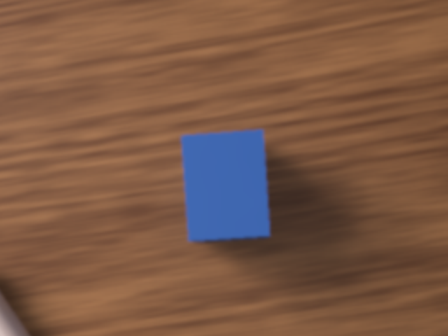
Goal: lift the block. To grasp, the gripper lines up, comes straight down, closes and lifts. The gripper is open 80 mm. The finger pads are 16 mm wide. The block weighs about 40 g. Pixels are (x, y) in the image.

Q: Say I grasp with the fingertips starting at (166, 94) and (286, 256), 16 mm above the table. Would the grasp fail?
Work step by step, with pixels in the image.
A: Way in: clear.
The fingers overlap it by 23 mm from their tips.
Width at the pads: 48 mm
Once gripped, the pads press on it head-on.
Weight: about 40 g
Center of mass: (228, 190), 3 mm horizontally from the middle of where it's gripped
The pads can hold that.
Answer: No
